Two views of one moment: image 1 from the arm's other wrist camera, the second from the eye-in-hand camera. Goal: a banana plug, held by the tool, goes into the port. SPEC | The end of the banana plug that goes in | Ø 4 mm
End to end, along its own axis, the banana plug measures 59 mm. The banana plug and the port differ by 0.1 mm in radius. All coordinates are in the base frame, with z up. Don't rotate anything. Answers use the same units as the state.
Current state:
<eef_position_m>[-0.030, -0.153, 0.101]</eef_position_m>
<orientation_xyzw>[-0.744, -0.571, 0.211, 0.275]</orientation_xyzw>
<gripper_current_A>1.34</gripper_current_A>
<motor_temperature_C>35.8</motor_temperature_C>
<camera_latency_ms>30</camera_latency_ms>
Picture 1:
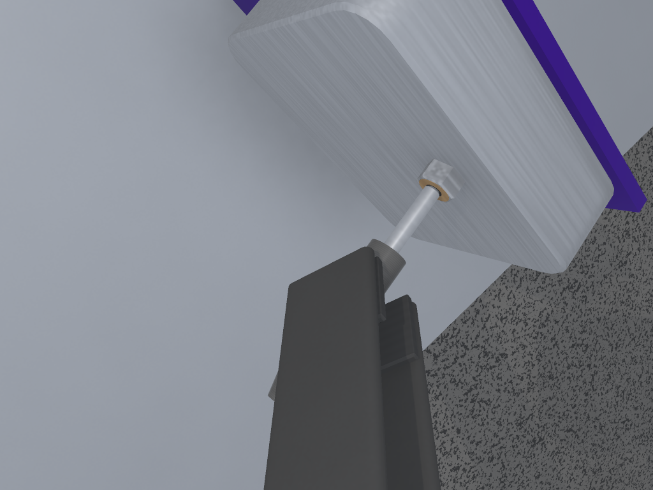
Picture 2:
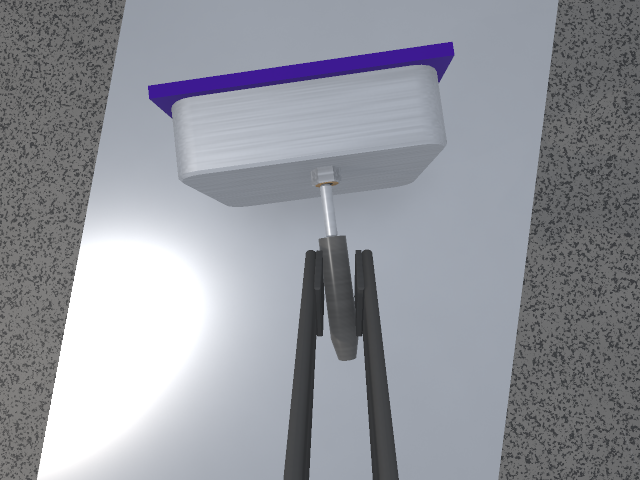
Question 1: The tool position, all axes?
[-0.030, -0.153, 0.101]
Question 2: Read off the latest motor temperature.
35.8 C
